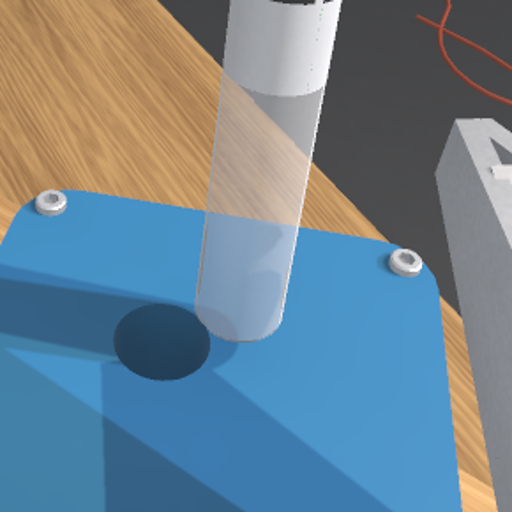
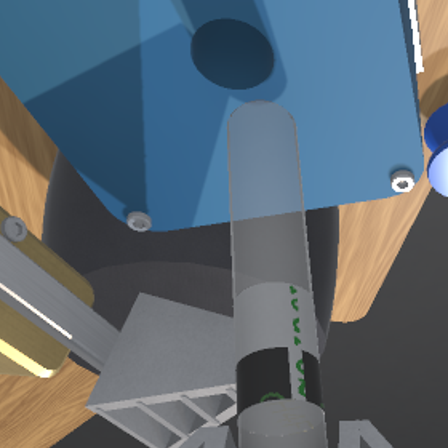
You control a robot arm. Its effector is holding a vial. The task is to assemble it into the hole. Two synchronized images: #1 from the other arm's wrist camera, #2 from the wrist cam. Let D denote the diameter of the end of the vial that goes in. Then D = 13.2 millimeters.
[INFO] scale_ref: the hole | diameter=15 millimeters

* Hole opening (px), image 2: (232,56)
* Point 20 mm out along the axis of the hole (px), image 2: (226,138)
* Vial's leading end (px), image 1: (237,313)
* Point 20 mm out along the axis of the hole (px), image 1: (170,246)
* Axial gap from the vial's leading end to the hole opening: 6.5 mm
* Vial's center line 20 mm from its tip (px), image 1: (253,206)
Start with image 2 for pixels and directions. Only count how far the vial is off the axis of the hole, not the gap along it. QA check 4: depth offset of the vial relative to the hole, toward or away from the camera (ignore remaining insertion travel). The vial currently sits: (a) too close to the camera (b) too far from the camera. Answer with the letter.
b
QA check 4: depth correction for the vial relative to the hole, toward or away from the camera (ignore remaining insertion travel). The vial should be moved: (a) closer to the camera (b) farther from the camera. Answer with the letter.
a
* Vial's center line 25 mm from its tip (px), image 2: (268,227)
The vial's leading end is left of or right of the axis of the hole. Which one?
Right
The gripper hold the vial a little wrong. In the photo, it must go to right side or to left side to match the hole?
Left side
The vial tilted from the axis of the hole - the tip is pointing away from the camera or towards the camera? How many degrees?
2° away
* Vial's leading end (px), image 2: (261,125)
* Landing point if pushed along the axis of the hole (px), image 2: (262,100)
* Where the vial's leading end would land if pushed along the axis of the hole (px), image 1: (233,342)
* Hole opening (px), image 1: (162,340)
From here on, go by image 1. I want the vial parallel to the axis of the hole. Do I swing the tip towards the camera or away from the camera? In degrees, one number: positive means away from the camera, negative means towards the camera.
5
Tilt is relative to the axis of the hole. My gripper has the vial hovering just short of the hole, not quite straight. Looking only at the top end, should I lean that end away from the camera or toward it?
Toward the camera.
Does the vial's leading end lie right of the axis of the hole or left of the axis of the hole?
Right
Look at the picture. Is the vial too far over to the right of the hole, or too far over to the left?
right
